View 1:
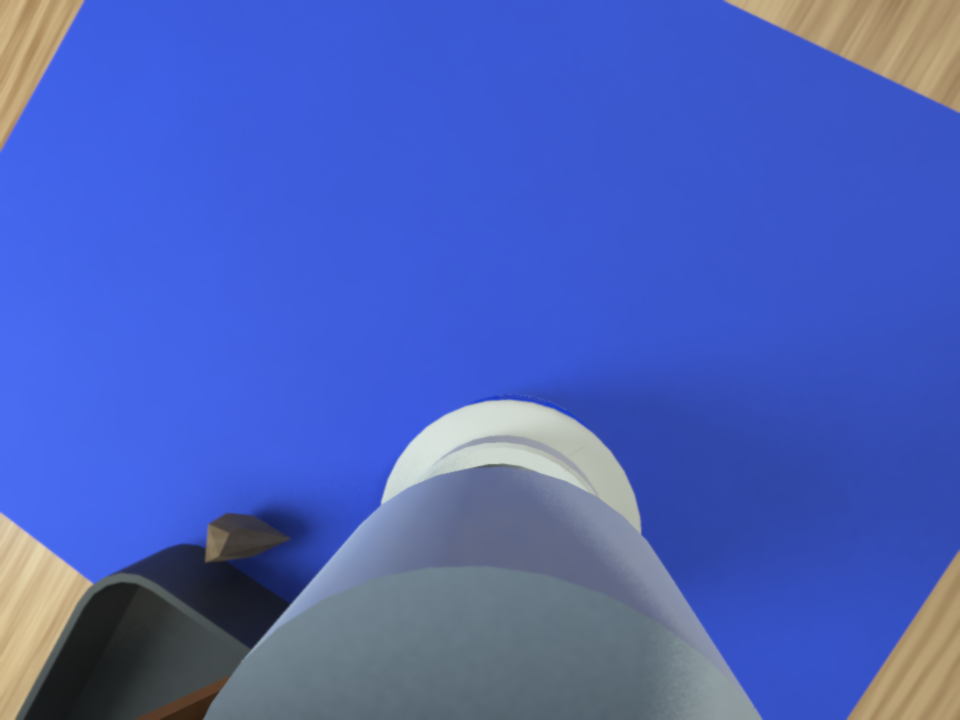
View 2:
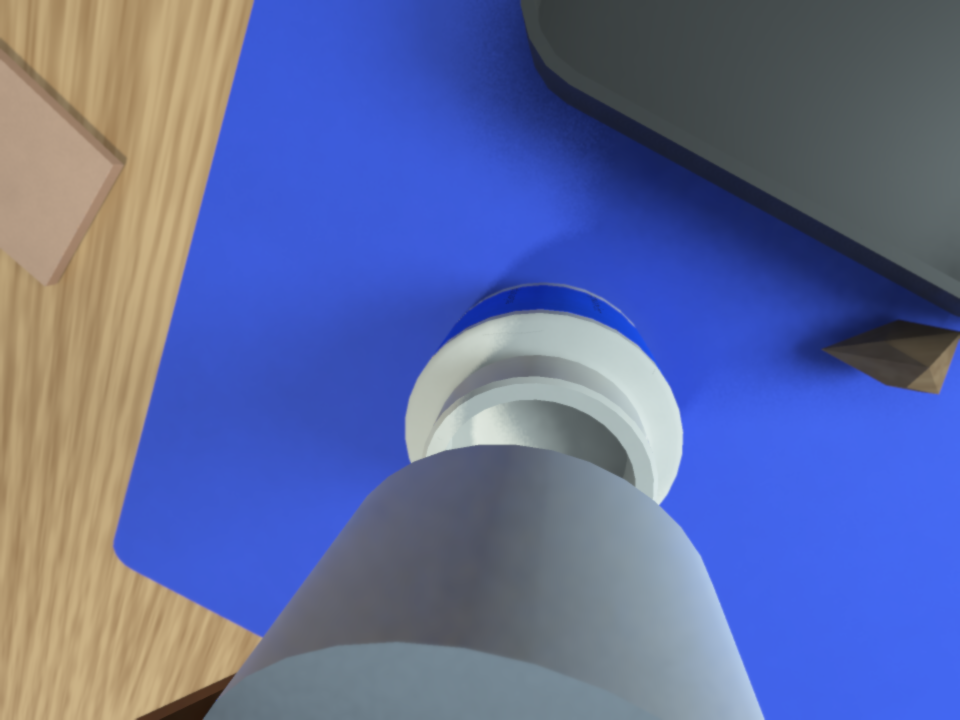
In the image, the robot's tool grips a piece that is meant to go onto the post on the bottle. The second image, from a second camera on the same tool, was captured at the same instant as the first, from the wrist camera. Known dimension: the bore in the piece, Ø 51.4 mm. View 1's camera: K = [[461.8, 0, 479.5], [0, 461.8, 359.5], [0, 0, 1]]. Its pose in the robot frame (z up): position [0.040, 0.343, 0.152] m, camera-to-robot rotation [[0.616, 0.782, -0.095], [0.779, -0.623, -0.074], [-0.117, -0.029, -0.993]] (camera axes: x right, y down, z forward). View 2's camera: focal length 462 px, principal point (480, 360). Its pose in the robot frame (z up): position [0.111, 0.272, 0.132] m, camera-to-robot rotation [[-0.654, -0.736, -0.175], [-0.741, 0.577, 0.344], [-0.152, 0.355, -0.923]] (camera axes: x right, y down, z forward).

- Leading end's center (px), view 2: (513, 613)
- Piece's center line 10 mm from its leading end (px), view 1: (493, 700)
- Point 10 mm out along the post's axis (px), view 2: (532, 519)

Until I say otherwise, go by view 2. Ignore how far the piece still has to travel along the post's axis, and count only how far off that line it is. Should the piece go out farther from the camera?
Yes

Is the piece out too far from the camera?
No

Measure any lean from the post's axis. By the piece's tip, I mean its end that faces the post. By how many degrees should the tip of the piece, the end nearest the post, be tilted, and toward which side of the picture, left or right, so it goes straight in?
2° to the left
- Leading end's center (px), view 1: (497, 648)

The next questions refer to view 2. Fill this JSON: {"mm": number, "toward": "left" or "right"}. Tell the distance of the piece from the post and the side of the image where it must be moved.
{"mm": 1.7, "toward": "right"}

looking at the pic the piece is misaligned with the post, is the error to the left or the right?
to the left
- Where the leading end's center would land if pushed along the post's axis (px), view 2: (526, 483)
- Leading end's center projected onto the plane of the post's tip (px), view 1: (508, 562)

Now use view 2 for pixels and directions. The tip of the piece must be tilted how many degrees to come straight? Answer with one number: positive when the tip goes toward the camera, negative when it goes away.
+4°

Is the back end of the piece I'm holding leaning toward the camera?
Yes.
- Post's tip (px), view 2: (534, 487)
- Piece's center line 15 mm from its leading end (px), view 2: (498, 717)
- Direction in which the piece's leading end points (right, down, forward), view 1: [0.09, -0.04, 1.00]
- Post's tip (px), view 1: (501, 557)
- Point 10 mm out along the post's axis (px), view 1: (497, 577)
